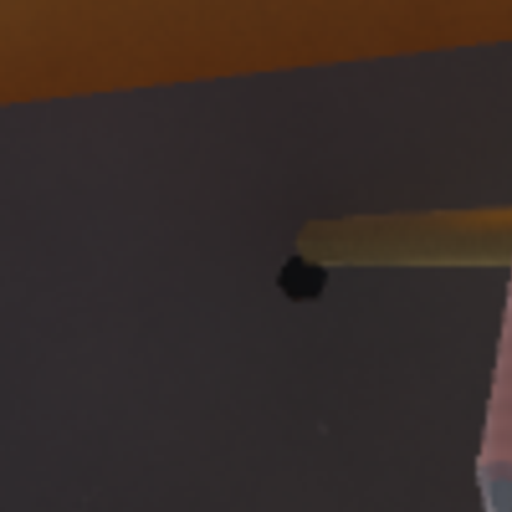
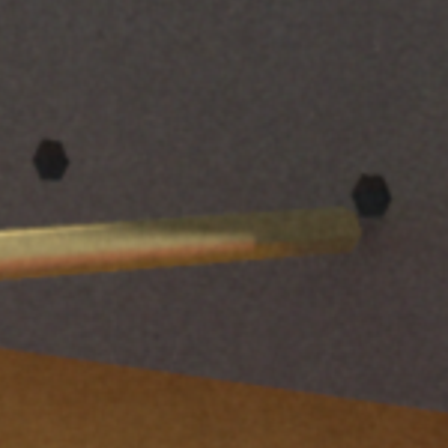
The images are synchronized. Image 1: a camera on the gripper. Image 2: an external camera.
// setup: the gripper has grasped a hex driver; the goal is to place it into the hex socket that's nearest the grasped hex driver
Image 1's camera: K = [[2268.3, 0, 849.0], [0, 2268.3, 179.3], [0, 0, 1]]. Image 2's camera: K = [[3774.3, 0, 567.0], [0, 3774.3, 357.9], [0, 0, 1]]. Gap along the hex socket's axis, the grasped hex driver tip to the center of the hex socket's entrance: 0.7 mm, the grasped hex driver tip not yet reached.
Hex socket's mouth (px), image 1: (302, 278)
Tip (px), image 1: (317, 242)
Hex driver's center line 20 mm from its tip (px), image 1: (403, 239)
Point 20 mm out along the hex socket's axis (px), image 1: (285, 298)
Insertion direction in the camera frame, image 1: [-0.18, -0.03, 0.98]
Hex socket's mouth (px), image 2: (371, 196)
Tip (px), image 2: (349, 229)
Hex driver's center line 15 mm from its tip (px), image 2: (185, 241)
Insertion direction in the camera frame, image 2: [0.52, -0.12, 0.85]
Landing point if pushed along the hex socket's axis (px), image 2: (354, 228)
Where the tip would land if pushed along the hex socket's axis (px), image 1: (317, 241)

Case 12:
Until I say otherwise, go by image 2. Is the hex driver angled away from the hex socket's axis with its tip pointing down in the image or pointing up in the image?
Down

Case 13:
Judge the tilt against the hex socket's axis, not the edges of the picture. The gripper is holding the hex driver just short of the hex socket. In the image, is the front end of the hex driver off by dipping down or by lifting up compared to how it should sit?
down

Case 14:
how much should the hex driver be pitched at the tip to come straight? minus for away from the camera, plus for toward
-19.4°

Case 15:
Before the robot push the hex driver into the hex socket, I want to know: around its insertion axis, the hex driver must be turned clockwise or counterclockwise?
Counterclockwise

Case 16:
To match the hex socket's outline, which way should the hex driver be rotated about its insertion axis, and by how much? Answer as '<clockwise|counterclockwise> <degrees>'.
counterclockwise 10.2
